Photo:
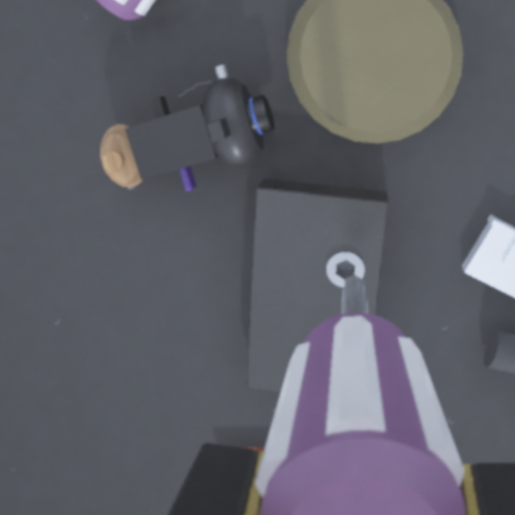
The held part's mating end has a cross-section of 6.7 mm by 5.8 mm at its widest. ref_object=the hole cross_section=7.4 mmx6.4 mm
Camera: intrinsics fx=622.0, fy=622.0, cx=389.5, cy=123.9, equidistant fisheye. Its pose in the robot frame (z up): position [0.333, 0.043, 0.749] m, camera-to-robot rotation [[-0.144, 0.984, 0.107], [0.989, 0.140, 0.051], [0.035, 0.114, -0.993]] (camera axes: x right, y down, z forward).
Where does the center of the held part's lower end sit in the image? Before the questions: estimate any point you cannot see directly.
(354, 285)
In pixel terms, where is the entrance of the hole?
(345, 269)
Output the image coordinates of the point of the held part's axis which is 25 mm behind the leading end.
(354, 305)
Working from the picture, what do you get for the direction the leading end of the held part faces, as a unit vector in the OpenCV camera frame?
[-0.06, 0.05, 1.00]
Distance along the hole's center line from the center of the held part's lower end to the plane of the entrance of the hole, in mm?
24 mm
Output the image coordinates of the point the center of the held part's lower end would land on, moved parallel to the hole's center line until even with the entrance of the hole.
(355, 258)
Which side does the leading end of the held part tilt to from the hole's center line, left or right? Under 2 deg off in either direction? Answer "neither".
neither
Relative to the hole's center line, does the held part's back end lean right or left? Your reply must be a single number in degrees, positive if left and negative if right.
-1
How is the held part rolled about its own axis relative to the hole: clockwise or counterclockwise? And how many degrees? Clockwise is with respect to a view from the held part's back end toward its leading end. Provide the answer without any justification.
2 deg counterclockwise
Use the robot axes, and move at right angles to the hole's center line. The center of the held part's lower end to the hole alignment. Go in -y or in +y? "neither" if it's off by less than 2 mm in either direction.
-y
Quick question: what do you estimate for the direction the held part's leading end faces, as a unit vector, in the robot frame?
[0.16, -0.01, -0.99]
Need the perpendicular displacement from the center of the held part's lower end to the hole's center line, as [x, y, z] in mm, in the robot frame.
[4.4, -2.8, 0.0]
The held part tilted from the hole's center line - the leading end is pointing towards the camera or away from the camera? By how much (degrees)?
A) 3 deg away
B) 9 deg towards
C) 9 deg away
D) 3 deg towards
C
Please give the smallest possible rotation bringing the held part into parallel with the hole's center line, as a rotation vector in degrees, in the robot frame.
[0, 9, 0]
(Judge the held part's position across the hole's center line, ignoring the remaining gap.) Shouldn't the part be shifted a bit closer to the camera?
No
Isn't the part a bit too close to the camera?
Yes
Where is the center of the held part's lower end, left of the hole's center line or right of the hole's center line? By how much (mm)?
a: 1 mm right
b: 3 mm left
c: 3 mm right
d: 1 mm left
c
